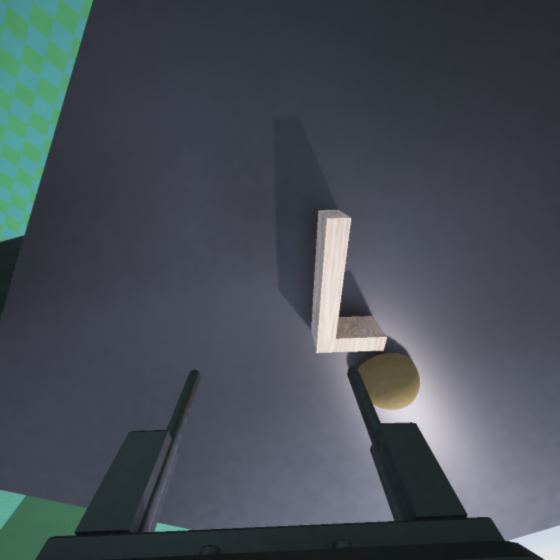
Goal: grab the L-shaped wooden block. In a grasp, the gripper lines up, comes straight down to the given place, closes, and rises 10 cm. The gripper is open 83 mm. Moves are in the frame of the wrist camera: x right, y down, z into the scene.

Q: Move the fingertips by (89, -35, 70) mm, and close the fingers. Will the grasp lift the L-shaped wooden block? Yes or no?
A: No

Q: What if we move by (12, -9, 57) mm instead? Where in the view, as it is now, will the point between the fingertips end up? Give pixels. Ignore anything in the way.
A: (291, 332)

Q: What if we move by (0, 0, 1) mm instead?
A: (274, 371)

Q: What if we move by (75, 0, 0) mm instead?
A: (407, 372)

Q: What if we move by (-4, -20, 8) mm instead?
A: (268, 333)

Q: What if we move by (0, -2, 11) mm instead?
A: (275, 361)

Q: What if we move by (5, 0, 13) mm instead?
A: (282, 363)

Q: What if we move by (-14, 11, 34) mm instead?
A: (256, 367)
